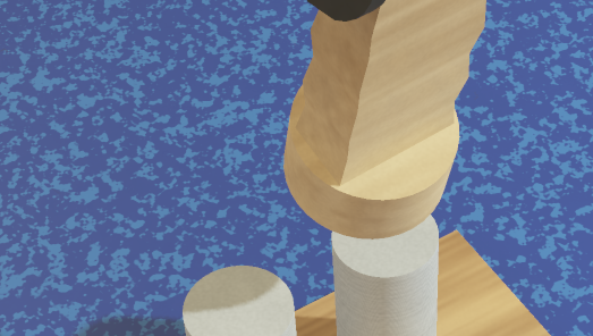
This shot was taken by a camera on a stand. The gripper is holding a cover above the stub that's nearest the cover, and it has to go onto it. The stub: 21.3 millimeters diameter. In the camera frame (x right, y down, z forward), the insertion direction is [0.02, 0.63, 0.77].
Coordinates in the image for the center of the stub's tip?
[385, 235]
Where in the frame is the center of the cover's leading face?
[365, 167]
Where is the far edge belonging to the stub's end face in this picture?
[384, 195]
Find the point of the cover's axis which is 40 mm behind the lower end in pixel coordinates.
[395, 41]
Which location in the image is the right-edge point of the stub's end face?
[438, 234]
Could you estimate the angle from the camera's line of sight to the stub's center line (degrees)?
41 degrees
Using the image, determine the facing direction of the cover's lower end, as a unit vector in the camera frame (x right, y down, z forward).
[-0.12, 0.46, 0.88]
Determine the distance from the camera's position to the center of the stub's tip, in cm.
31.5 cm
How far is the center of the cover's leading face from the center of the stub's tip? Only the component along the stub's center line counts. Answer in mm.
24.5 mm
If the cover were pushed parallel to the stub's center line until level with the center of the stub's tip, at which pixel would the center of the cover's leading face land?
[367, 252]
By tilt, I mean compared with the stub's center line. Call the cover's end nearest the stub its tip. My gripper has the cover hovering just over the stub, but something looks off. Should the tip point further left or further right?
Further right.
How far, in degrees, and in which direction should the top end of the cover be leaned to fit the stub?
8° to the left
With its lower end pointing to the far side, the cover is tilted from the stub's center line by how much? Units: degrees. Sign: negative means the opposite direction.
+12
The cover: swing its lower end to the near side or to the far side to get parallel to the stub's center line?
near side
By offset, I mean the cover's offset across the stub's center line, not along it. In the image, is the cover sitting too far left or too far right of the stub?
Left
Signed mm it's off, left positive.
3.6 mm
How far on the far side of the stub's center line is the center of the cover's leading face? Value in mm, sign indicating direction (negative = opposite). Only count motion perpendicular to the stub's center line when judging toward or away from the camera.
-4.3
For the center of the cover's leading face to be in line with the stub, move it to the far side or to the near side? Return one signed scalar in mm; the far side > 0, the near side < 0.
+4.3
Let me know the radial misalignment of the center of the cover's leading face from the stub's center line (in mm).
5.6 mm
